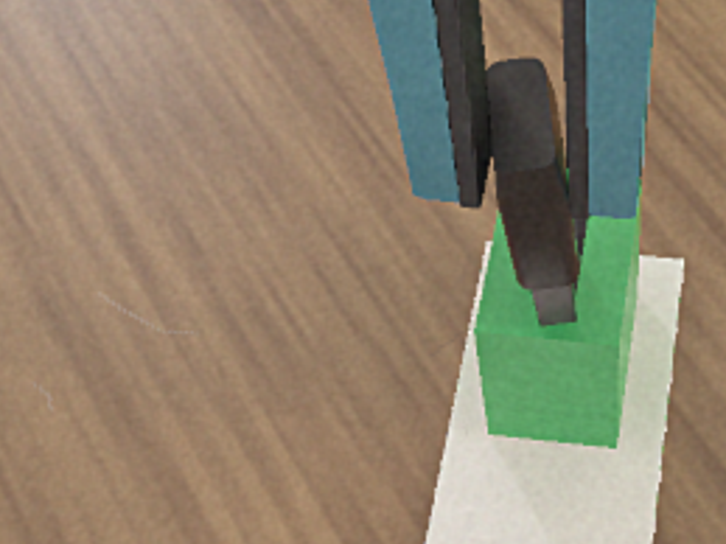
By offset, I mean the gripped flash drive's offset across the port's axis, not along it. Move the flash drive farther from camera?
Yes

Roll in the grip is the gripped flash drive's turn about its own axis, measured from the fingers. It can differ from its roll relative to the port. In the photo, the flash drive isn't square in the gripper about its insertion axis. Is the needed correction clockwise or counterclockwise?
Clockwise

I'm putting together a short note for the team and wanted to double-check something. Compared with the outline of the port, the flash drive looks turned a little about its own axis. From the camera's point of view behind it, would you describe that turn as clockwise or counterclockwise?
Counterclockwise

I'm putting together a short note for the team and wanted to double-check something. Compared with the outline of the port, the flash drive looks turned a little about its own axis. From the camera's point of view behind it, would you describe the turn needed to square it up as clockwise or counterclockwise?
Clockwise

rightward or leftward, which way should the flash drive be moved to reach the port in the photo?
rightward

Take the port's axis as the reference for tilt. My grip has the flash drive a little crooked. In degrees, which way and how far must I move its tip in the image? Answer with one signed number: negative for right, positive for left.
4°

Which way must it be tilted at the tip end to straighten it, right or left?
left

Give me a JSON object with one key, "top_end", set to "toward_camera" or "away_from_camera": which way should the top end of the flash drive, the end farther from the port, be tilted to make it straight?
{"top_end": "away_from_camera"}

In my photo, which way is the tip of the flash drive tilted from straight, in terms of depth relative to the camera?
Away from the camera

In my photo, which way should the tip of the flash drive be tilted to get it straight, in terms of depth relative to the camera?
Toward the camera
